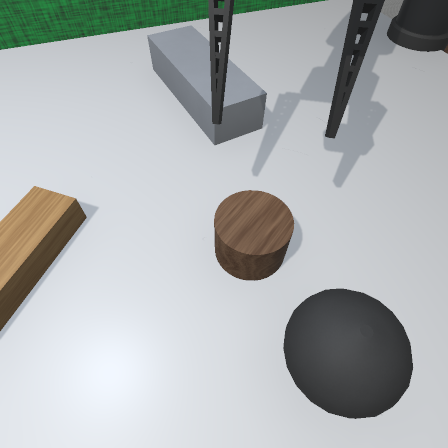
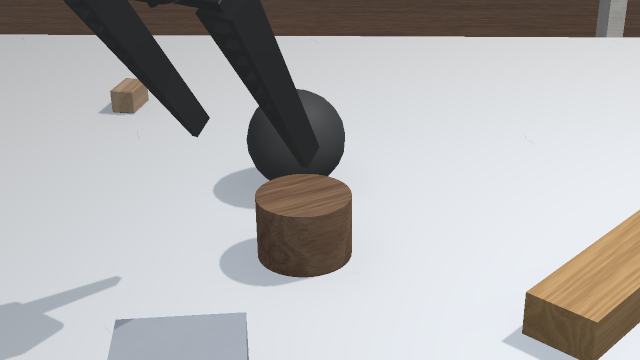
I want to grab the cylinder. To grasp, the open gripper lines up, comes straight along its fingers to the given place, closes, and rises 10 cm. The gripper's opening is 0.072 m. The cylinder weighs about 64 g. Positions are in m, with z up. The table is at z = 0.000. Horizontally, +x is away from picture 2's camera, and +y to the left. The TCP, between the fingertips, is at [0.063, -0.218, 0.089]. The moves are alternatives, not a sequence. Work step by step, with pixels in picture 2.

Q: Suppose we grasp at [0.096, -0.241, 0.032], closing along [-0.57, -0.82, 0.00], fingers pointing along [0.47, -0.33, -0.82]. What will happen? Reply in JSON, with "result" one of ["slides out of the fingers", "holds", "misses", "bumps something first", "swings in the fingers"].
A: Open fingertips: [252, 191] and [348, 221]
Their height above the table: 0.032 m
Way in: clear.
The fingers overlap it by 0.015 m from their tips.
Width at the pads: 0.058 m
Once gripped, the pads press on it head-on.
Weight: about 64 g
Center of mass: [304, 224]
The pads can hold that.
Answer: {"result": "holds"}

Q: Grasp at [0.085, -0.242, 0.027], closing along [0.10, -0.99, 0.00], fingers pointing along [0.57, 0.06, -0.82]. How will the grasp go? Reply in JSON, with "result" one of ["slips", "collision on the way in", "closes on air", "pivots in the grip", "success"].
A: Open fingertips: [240, 224] and [360, 216]
Their height above the table: 0.027 m
Way in: clear.
The fingers overlap it by 0.020 m from their tips.
Width at the pads: 0.057 m
Once gripped, the pads press on it about 10° from head-on.
Weight: about 64 g
Center of mass: [304, 224]
The pads can hold that.
Answer: {"result": "success"}

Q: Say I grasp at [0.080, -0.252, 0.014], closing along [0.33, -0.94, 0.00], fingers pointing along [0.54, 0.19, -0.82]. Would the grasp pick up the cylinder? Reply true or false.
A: Open fingertips: [260, 254] and [374, 233]
Their height above the table: 0.014 m
Way in: clear.
The fingers overlap it by 0.029 m from their tips.
Width at the pads: 0.053 m
Once gripped, the pads press on it about 25° from head-on.
Weight: about 64 g
Center of mass: [304, 224]
The pads can hold that.
Answer: true

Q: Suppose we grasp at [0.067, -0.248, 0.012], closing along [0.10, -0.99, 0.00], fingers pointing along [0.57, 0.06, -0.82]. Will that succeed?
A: Open fingertips: [249, 261] and [371, 253]
Their height above the table: 0.012 m
Way in: clear.
The fingers overlap it by 0.013 m from their tips.
They only catch its edge, so the first finger pushes it aside.
Answer: No

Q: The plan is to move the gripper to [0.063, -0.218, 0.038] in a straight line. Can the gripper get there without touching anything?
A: Path of the gripper's tip: [253, 141] to [257, 223]
Height above the table: 0.089 m to 0.038 m
Nothing is in the way.
Answer: Yes.

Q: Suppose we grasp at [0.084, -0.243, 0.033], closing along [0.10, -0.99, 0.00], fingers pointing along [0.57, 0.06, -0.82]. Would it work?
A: Open fingertips: [242, 216] and [362, 209]
Their height above the table: 0.033 m
Way in: clear.
The fingers overlap it by 0.014 m from their tips.
Width at the pads: 0.056 m
Once gripped, the pads press on it about 10° from head-on.
Weight: about 64 g
Center of mass: [304, 224]
The pads can hold that.
Answer: Yes
